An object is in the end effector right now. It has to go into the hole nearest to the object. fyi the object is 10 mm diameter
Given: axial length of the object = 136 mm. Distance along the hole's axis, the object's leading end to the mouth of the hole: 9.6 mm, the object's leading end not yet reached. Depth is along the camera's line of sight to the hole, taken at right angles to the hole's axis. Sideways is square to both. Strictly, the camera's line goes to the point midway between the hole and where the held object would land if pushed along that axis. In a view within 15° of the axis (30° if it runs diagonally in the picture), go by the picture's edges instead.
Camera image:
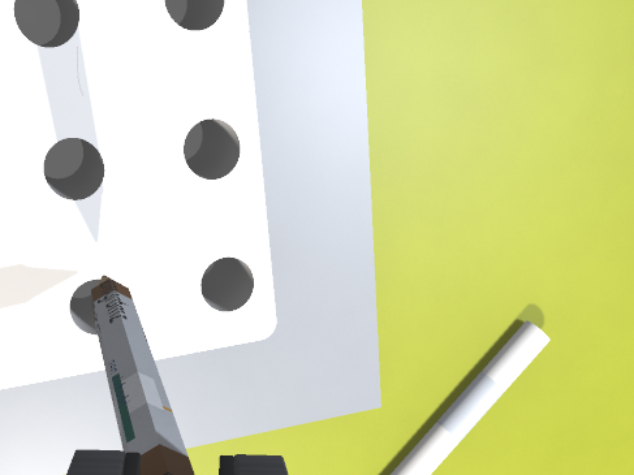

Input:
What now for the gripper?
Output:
Tilt the object's rear end 5 degrees to the right, pivoting on its leading end. Move the object 5.3 mm to the left and 8.7 mm further from the camera. Then guide it straight in.
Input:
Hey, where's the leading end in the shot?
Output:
(104, 277)
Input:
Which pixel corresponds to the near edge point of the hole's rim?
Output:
(83, 283)
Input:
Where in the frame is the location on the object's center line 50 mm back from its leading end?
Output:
(122, 342)
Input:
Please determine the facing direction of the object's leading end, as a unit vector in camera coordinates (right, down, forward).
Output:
[-0.22, -0.43, 0.87]
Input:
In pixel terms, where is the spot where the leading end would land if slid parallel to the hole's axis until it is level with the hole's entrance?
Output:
(98, 268)
